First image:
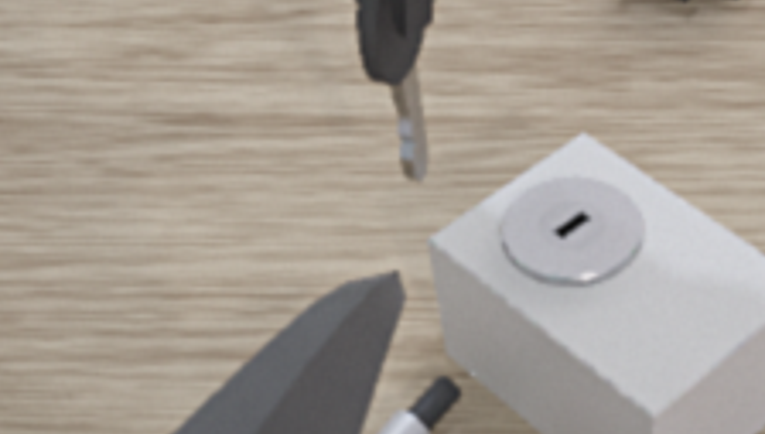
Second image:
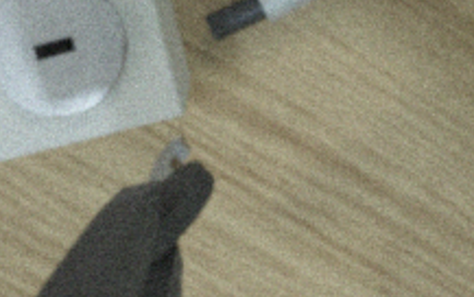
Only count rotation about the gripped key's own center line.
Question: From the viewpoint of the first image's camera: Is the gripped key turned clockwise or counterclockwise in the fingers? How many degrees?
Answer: 30 degrees counterclockwise
